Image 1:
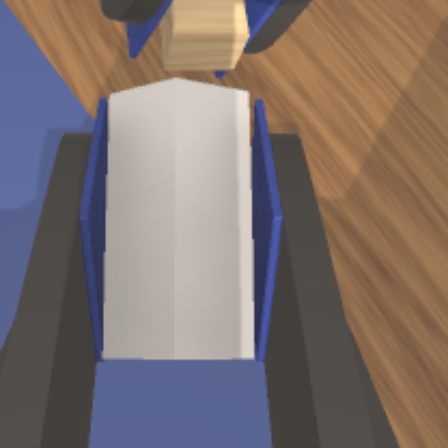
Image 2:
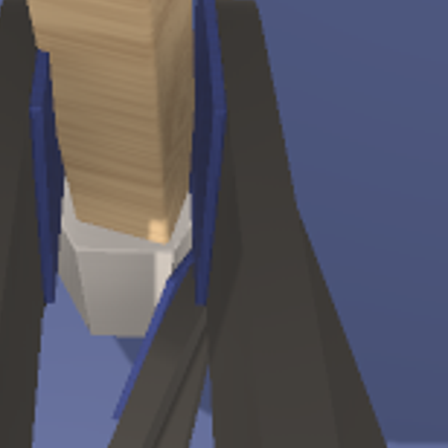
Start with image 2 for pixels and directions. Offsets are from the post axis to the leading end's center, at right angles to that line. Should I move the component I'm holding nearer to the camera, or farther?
I should move it nearer.
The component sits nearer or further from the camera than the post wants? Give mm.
Further, 5.2 mm.
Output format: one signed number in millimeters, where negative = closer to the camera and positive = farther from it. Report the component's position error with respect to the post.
5.2
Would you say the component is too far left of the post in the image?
Yes
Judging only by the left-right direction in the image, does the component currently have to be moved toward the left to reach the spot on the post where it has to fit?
No
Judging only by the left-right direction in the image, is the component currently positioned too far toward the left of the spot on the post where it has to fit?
Yes
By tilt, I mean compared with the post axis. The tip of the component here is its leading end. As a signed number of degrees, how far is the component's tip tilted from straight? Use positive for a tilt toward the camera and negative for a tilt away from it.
+7.0°
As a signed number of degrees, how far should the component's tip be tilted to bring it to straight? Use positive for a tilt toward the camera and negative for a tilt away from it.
-7.0°
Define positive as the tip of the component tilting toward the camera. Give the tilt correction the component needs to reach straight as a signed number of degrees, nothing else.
-7.0
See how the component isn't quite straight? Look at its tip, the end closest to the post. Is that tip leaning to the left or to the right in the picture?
Right
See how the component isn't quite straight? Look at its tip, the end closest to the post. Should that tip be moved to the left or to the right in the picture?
Left
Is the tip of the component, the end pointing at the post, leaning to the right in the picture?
Yes
